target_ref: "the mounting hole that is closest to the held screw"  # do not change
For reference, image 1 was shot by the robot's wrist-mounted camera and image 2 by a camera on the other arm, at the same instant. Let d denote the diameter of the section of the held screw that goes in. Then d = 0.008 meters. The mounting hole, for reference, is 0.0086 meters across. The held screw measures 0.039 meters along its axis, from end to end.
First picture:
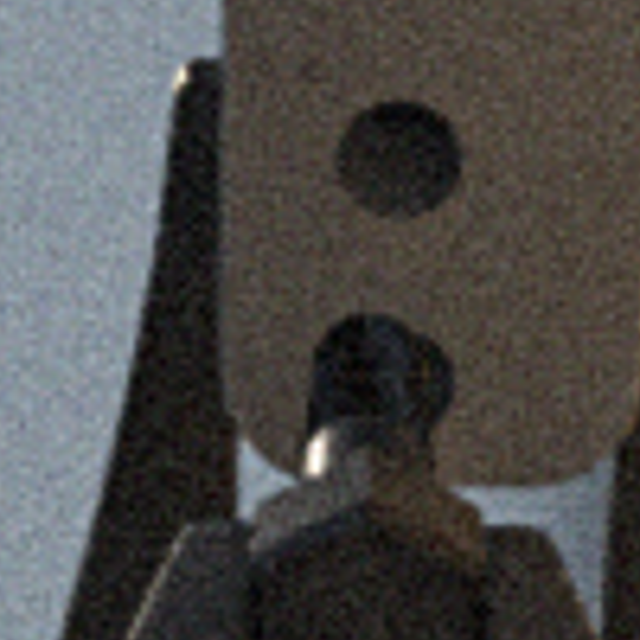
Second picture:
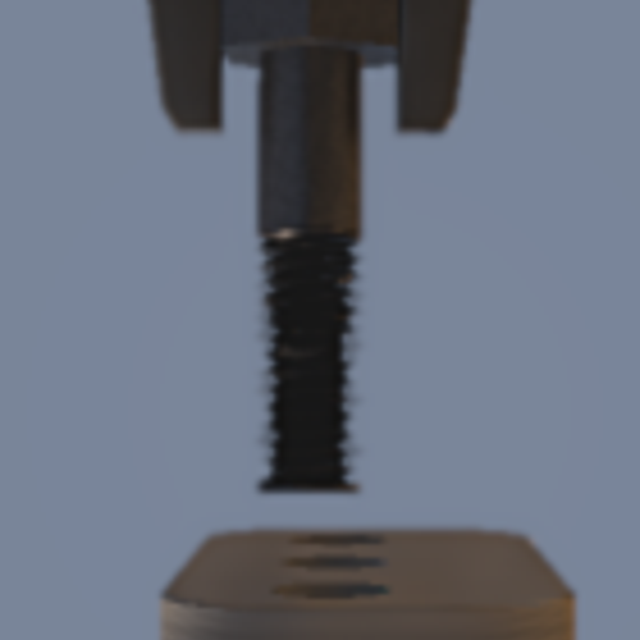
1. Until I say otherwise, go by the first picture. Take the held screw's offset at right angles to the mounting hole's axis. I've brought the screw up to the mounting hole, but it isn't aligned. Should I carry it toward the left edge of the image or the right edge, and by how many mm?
The right edge, 1.7 mm
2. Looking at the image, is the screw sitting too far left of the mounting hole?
Yes
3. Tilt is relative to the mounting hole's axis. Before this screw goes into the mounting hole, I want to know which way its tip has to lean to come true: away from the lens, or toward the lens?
Toward the lens
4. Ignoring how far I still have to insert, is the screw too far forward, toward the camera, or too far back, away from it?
It's too far forward.
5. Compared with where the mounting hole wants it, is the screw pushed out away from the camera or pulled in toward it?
Pulled in
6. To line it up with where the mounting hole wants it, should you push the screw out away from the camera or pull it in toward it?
Push out
